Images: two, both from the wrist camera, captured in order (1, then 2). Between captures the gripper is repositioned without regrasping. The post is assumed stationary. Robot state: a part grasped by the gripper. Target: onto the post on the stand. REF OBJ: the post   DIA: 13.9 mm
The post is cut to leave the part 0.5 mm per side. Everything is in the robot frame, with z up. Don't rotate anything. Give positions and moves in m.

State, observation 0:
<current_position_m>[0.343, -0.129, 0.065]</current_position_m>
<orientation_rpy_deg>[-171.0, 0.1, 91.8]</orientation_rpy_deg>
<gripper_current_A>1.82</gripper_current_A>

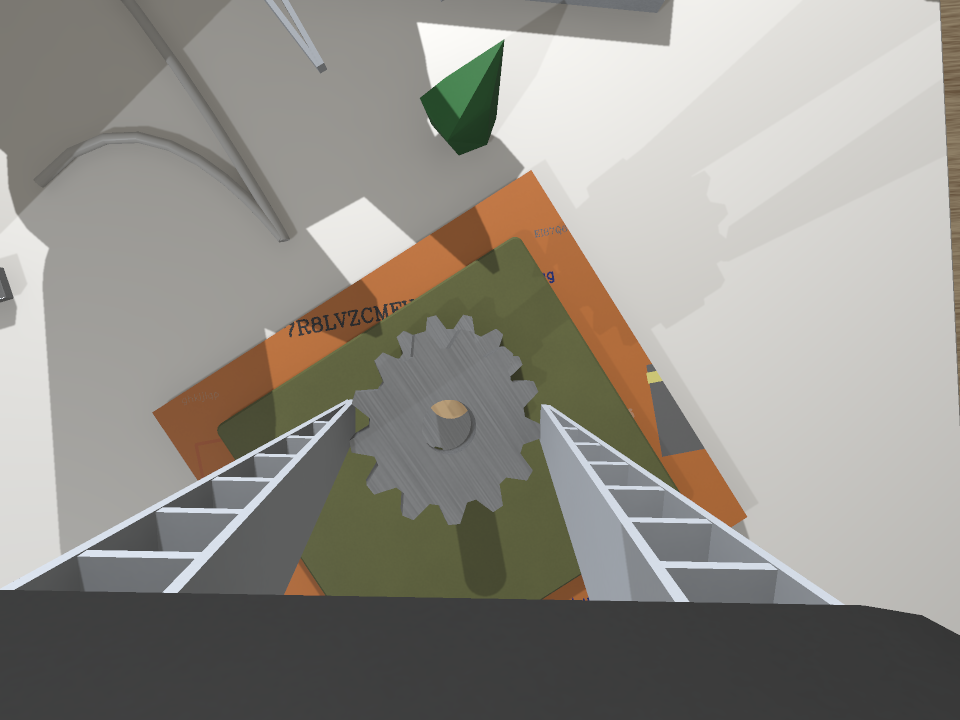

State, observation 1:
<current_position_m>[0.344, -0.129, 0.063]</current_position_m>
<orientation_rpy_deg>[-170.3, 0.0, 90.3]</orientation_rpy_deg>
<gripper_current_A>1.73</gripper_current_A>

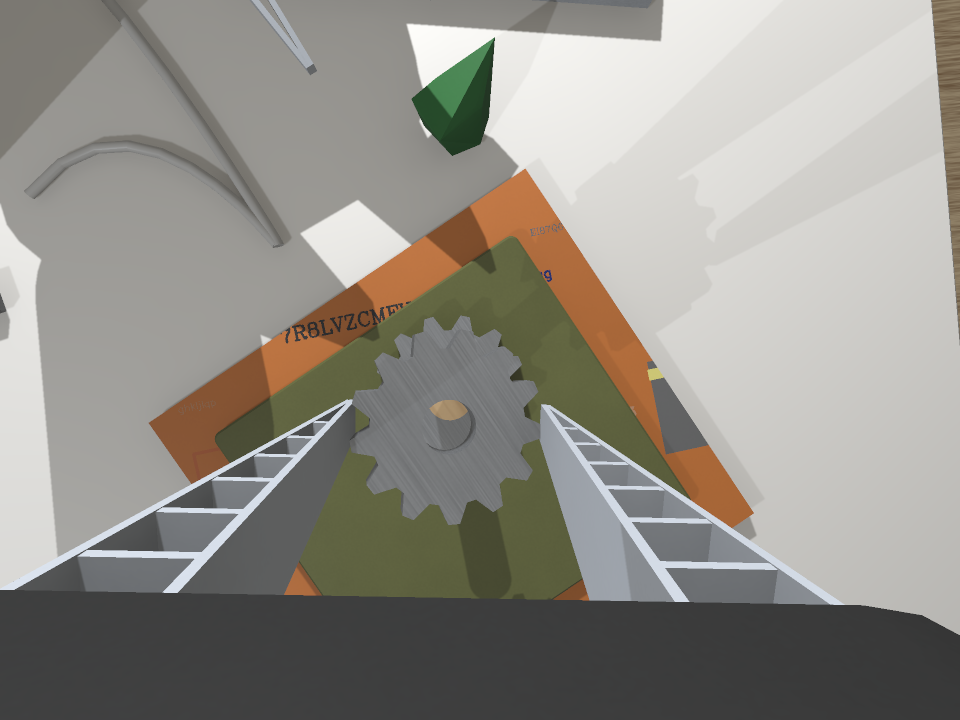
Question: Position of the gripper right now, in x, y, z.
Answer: [0.344, -0.129, 0.063]
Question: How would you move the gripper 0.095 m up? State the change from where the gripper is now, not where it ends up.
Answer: [0.000, 0.000, 0.095]
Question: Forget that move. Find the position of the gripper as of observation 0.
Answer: [0.343, -0.129, 0.065]
